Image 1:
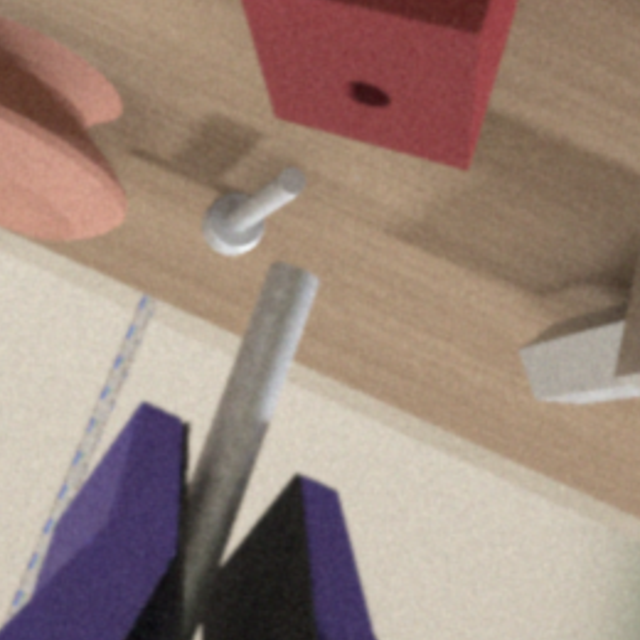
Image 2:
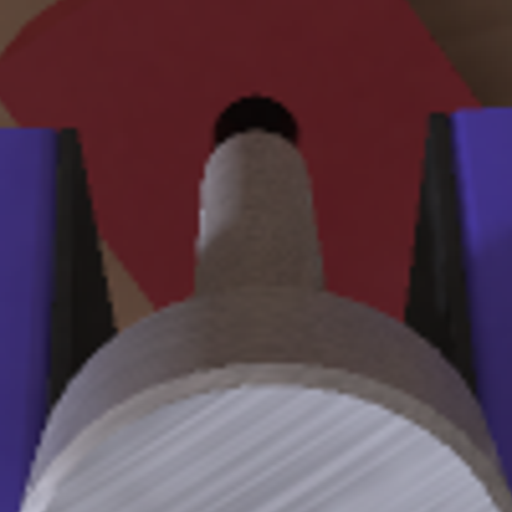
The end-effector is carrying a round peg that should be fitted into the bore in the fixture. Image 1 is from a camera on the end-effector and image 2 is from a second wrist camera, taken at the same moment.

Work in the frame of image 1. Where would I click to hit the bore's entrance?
(366, 94)

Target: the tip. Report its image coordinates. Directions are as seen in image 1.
(294, 272)

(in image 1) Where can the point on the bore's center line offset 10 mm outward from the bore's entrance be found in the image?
(341, 164)

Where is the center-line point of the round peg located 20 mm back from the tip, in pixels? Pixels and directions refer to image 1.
(233, 441)

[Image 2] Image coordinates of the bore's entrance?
(255, 139)

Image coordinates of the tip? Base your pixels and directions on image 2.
(256, 182)

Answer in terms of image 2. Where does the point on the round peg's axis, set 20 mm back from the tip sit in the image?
(259, 282)

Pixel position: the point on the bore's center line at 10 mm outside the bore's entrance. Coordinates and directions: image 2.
(257, 171)

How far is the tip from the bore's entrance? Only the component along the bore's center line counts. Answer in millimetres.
24 mm

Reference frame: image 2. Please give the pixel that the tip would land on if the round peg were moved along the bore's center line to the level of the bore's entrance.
(253, 102)

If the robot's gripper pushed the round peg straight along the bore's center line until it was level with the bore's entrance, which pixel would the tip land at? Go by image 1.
(357, 100)

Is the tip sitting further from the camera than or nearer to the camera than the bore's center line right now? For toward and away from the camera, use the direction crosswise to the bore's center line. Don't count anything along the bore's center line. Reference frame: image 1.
Further

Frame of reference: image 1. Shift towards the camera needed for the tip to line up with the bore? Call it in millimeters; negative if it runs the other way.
3

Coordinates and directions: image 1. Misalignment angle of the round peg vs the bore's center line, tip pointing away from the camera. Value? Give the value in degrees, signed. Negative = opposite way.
0

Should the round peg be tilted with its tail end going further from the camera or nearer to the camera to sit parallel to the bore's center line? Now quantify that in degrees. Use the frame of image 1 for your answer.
0°

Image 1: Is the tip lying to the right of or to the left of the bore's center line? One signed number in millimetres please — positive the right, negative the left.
-1
